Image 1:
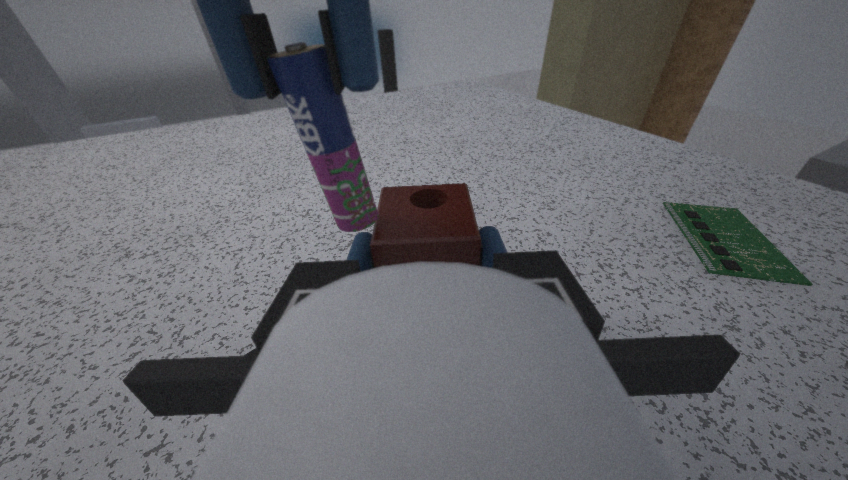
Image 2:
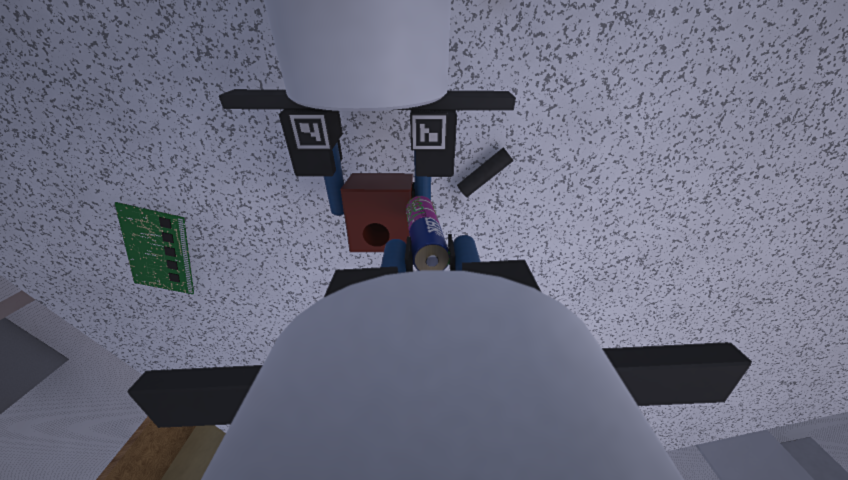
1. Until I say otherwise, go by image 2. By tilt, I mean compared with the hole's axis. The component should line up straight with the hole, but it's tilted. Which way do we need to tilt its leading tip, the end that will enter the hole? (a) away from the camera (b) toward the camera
b

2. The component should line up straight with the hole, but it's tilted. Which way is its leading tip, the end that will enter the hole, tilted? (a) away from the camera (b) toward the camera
a

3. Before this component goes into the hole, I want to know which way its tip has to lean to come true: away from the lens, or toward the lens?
Toward the lens

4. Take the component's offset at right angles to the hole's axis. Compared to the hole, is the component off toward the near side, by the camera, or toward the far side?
Toward the near side, 21.6 mm.

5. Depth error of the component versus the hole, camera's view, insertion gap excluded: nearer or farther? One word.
nearer

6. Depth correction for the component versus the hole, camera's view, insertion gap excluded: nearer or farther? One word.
farther

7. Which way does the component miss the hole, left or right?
right

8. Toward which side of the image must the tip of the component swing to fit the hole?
Right

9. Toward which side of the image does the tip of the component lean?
Left

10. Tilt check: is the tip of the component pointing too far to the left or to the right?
left
